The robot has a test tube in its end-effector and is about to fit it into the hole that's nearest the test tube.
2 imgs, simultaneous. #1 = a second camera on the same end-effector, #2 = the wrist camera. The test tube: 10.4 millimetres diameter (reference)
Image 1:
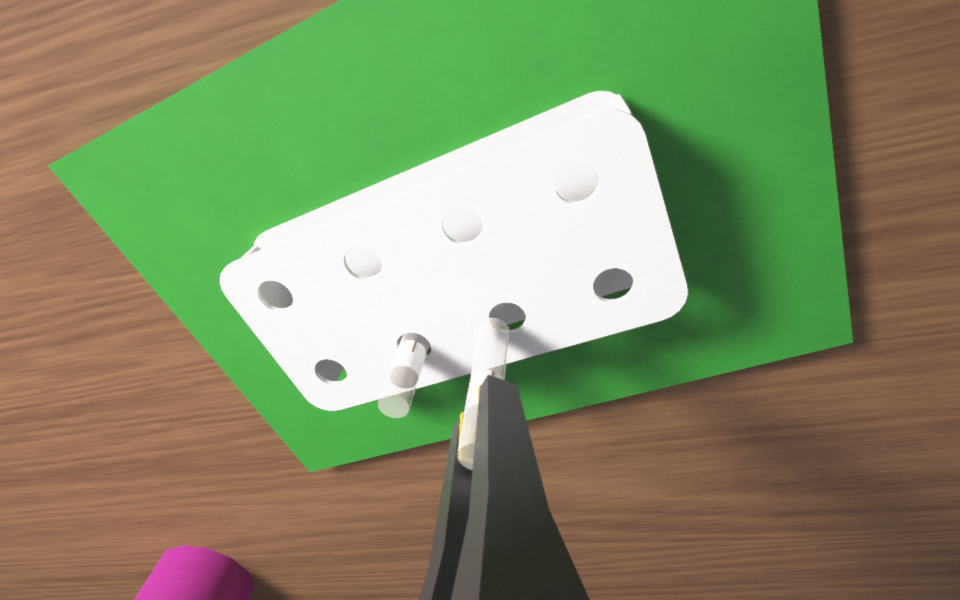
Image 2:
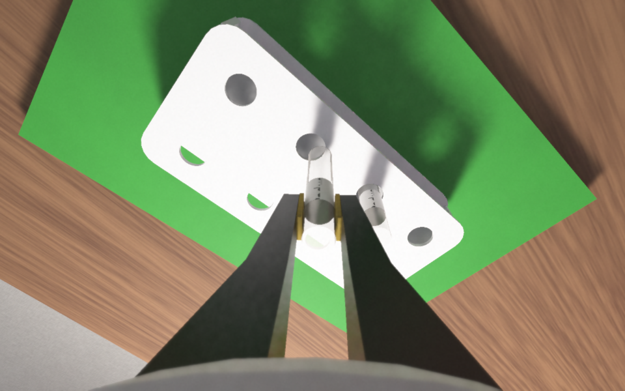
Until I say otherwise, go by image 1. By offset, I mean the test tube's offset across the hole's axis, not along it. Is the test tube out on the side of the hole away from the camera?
Yes
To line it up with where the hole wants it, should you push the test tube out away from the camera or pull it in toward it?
Pull in
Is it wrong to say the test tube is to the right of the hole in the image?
Yes
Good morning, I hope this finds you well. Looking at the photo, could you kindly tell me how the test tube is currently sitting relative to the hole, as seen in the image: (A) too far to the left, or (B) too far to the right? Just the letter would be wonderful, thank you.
A
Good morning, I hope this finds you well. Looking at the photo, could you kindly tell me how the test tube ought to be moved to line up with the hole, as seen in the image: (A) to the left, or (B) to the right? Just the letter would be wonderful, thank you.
B
